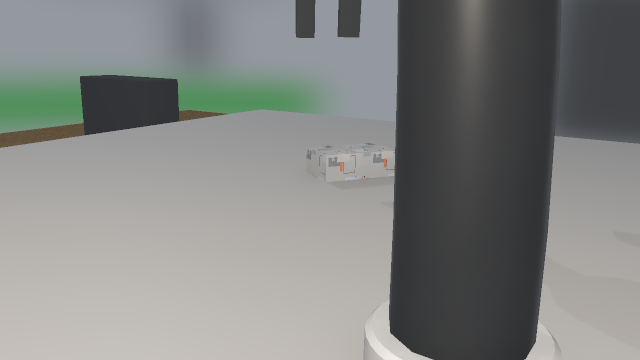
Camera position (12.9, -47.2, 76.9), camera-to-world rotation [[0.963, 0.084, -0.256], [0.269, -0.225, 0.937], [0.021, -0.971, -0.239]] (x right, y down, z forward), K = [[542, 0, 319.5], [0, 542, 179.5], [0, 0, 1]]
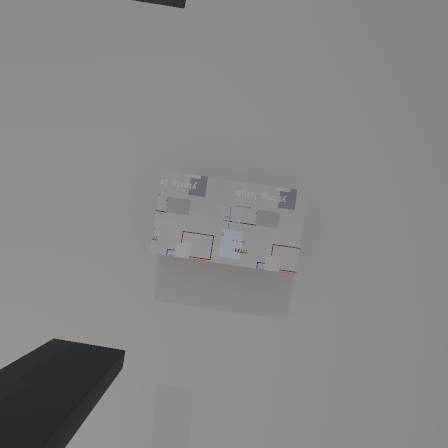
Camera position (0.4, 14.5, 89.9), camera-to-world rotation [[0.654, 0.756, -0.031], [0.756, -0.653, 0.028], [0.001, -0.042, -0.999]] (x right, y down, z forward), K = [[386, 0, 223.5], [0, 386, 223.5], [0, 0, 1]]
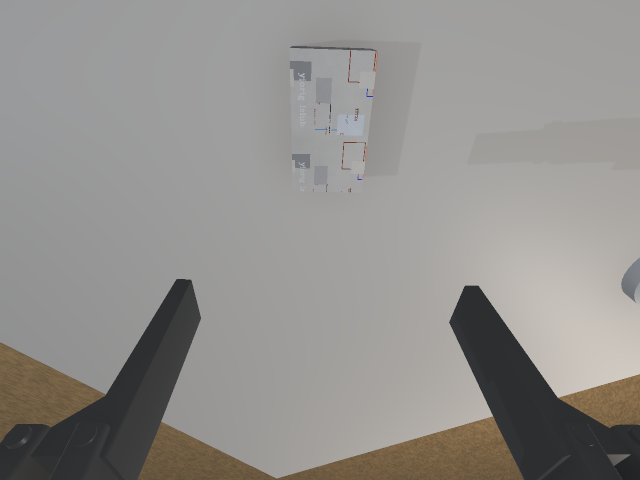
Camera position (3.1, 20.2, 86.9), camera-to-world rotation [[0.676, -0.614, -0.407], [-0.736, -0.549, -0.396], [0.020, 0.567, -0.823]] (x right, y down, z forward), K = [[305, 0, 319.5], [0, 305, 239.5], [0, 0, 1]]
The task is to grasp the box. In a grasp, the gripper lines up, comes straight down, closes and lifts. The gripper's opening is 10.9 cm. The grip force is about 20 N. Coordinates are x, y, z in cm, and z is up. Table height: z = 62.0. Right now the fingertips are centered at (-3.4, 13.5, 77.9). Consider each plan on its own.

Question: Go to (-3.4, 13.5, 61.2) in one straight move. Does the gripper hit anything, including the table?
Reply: Yes

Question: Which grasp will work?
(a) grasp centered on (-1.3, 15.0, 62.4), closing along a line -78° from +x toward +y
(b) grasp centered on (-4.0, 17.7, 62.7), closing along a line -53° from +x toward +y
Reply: (a)

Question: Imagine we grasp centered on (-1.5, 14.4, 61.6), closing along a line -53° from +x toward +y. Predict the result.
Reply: A finger hits the table on the way in.

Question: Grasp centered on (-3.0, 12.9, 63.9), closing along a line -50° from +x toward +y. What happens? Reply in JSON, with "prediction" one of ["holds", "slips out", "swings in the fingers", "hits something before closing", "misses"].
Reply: {"prediction": "holds"}

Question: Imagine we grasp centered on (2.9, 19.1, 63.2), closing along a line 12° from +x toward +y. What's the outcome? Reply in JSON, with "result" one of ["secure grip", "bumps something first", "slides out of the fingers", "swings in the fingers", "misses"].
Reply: {"result": "bumps something first"}

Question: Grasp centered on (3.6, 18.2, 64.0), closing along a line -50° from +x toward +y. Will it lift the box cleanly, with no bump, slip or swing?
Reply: Yes.

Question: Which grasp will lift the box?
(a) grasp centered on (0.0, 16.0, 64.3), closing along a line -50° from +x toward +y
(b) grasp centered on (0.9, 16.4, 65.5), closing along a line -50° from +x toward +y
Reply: (a)

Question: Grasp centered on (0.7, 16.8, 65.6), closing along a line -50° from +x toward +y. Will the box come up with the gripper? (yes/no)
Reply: no

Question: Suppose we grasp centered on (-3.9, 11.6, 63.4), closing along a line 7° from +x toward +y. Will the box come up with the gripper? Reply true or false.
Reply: false

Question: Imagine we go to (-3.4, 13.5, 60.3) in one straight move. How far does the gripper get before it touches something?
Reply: About 16.0 cm
